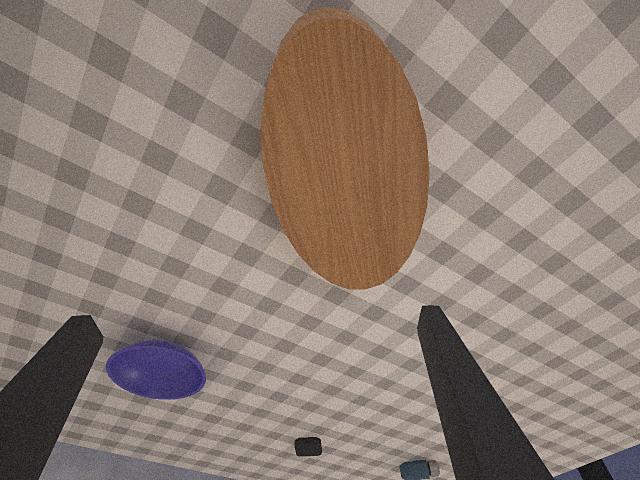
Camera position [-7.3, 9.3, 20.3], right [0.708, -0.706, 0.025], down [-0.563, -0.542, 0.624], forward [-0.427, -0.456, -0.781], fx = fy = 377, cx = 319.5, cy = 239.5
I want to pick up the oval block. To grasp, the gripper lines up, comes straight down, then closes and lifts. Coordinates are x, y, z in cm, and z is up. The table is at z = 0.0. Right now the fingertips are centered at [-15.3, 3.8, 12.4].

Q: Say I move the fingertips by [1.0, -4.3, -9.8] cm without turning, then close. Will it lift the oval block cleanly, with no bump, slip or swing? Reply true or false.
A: true

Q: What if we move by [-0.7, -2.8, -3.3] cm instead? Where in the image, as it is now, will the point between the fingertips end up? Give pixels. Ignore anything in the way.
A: [307, 297]

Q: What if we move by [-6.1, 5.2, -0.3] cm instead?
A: [20, 331]

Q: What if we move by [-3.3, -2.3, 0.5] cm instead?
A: [250, 400]

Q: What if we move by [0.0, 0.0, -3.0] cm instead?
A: [267, 259]

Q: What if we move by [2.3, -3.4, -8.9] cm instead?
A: [356, 194]

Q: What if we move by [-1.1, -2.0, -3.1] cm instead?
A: [287, 297]

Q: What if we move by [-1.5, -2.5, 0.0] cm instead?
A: [285, 370]

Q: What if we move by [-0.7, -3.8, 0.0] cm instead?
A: [326, 376]
